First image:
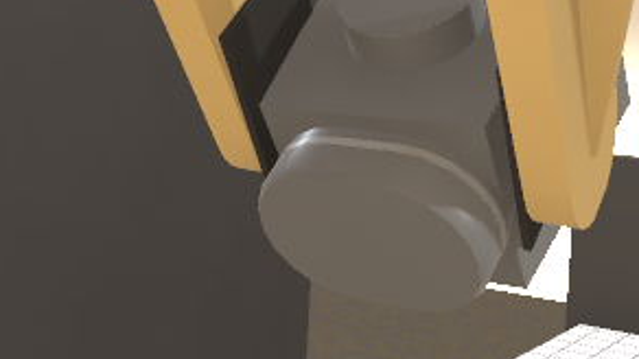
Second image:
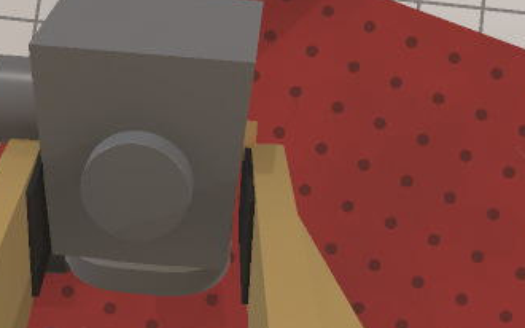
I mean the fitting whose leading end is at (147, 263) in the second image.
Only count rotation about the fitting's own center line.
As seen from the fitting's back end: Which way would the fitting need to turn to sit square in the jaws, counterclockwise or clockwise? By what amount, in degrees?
counterclockwise, 4.5 degrees

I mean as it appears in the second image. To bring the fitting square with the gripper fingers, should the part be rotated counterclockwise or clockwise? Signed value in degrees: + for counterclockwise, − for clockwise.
4.5

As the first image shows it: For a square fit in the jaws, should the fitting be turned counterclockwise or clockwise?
clockwise

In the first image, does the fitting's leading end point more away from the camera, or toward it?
toward
